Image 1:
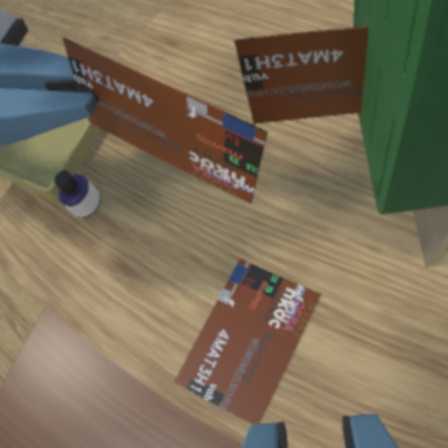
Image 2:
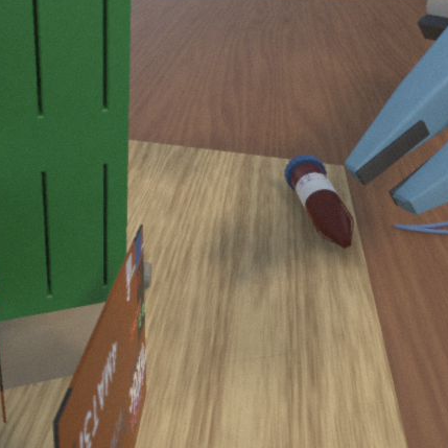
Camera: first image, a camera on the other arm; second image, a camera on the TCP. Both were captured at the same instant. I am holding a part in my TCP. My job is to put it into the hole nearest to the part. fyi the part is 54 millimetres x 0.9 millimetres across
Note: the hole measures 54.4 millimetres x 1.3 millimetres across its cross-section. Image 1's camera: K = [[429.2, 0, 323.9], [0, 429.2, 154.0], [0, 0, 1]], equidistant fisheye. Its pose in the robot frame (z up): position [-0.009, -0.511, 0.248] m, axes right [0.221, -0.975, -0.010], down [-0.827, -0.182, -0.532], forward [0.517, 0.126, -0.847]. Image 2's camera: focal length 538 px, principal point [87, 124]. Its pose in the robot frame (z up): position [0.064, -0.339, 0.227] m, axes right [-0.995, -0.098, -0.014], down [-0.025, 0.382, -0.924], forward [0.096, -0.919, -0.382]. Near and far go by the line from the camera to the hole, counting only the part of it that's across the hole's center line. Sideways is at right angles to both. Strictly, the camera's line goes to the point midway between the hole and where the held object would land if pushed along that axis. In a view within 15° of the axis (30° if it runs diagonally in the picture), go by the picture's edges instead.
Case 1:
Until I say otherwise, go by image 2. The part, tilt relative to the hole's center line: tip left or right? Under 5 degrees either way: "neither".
right
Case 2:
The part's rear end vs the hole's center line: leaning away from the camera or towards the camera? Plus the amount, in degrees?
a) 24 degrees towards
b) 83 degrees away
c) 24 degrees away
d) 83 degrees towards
a
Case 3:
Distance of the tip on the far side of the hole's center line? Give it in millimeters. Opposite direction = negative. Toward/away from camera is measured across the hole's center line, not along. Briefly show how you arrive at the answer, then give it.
Image 2: tip at [143, 310], hole at [105, 228]
Image 1: tip at [258, 173], hole at [384, 164]
Let g be the gap along the axis, d the offset away from image 2's camera, and s the offset to the right in image 2
s ≈ -0.8 mm
In image 2 it looks 26.7 mm out along the axis: 0.6 g + 0.8 d = 26.7
In image 1 it looks 45.9 mm out along the axis: 0.98 g + 0.12 d - 0.15 s = 45.9
Solving: g = 46.9 mm, d = -1.8 mm
Answer: -1.8
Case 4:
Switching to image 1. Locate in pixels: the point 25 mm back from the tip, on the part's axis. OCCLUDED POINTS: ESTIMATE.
[199, 144]
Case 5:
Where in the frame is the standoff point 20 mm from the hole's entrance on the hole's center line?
[331, 169]
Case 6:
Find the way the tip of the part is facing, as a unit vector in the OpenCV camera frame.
[0.91, 0.42, 0.00]
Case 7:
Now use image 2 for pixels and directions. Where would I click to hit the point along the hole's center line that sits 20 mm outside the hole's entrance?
[121, 259]
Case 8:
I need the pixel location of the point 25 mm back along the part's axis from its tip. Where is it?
[129, 357]
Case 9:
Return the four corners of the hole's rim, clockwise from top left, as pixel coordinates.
[103, 167], [107, 167], [107, 284], [103, 284]
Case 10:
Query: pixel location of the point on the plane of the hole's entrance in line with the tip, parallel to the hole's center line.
[102, 226]
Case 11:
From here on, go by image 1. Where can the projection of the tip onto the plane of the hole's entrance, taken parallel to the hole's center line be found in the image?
[384, 159]
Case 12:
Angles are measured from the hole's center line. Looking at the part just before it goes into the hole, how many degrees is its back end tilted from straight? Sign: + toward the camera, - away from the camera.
-2°
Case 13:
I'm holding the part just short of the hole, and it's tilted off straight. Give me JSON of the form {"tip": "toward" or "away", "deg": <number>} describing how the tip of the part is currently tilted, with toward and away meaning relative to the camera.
{"tip": "toward", "deg": 2}
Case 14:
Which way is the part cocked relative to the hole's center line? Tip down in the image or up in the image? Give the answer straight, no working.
down
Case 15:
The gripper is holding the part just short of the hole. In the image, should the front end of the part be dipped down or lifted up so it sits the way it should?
up
